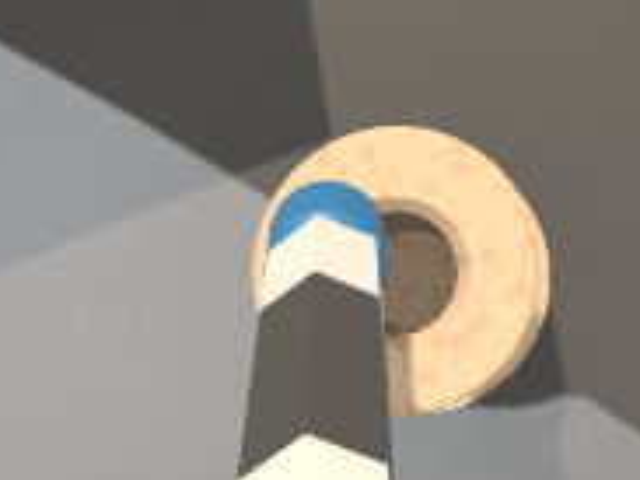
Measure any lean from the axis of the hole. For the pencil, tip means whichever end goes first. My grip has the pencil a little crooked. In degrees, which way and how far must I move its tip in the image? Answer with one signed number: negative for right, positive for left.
-5°
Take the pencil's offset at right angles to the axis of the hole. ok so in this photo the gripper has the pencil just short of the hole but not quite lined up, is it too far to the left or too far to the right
too far to the left
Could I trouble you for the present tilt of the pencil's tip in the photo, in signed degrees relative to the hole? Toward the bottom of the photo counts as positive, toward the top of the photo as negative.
-20°
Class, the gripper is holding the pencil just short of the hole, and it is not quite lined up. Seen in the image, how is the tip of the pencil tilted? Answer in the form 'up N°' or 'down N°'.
up 20°
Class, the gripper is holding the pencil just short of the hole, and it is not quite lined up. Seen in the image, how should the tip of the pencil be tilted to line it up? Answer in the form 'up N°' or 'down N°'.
down 20°
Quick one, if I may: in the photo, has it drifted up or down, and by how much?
Up, 3 mm
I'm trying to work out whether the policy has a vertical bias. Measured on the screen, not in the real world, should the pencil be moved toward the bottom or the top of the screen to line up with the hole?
Bottom
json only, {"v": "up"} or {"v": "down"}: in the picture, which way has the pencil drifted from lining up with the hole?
{"v": "up"}
